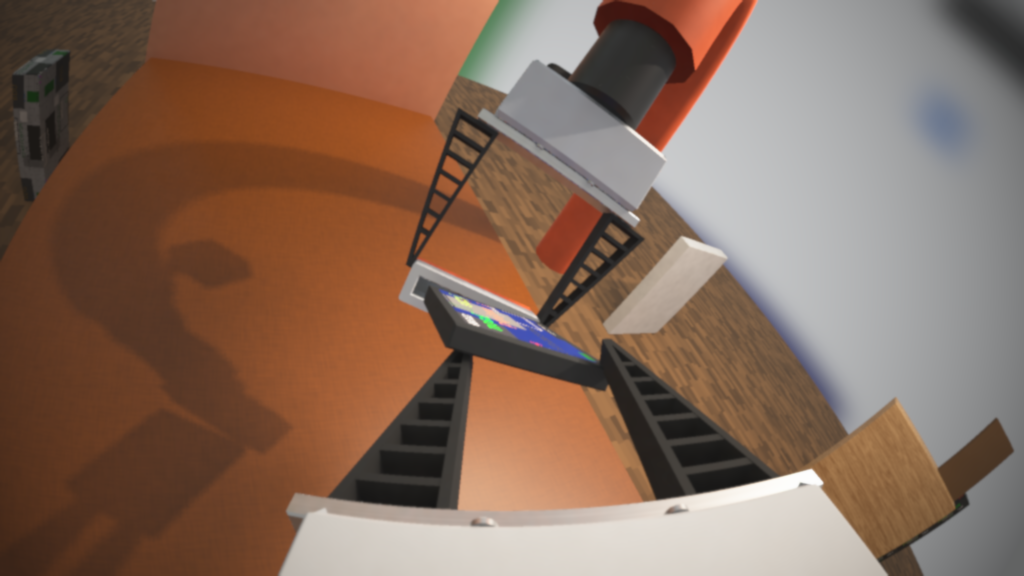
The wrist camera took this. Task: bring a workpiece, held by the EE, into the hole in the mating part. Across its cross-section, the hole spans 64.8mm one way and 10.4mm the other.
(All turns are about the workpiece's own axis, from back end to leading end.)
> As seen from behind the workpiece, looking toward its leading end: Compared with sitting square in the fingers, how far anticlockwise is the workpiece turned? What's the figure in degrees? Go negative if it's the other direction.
-21
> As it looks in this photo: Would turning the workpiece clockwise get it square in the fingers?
No
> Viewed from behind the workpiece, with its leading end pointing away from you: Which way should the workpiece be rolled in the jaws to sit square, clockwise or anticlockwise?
Anticlockwise
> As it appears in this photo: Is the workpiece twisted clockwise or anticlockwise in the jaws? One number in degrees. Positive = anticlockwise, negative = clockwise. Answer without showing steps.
-21
